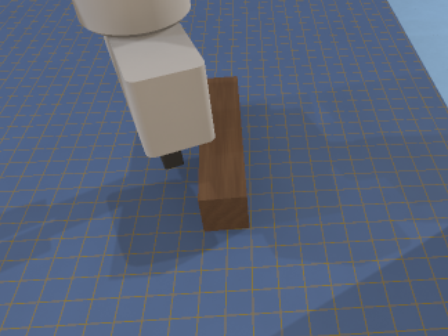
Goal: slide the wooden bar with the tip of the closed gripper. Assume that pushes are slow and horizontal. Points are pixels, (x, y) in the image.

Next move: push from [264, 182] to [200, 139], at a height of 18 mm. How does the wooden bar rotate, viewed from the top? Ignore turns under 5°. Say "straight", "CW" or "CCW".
CW
